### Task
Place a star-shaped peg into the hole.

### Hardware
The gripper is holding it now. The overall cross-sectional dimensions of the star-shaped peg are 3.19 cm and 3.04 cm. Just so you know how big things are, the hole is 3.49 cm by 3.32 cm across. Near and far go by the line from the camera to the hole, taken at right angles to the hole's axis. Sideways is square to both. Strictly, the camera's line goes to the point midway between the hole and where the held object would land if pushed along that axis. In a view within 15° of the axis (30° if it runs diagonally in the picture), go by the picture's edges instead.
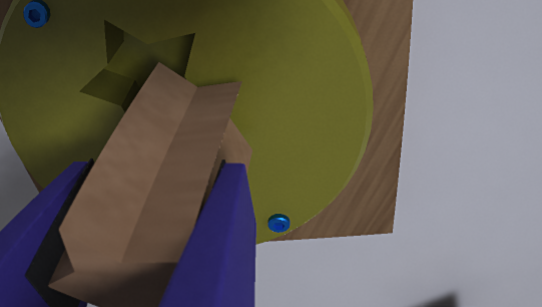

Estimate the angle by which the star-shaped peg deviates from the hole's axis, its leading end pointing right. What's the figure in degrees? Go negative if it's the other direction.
5
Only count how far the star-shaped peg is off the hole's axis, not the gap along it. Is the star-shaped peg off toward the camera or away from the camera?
away from the camera
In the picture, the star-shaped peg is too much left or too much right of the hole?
Too much right
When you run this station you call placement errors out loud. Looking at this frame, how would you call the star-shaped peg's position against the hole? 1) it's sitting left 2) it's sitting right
2
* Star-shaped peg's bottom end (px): (193, 118)
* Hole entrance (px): (144, 81)
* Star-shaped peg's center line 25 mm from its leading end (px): (162, 190)
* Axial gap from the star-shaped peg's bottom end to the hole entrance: 3 mm
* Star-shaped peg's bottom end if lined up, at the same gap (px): (141, 87)
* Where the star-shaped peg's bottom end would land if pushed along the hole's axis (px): (195, 112)
